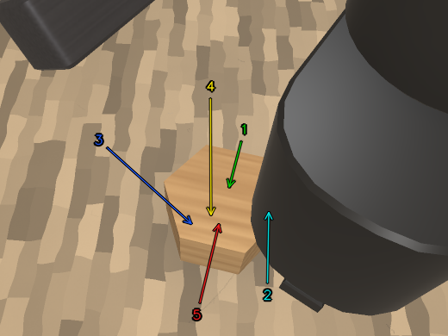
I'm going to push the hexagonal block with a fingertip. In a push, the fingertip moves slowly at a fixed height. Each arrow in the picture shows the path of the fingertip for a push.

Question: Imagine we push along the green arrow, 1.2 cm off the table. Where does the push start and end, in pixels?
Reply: From [241, 141] to [229, 186]

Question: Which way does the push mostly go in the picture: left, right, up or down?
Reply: down

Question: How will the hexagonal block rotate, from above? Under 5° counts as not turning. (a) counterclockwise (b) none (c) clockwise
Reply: b
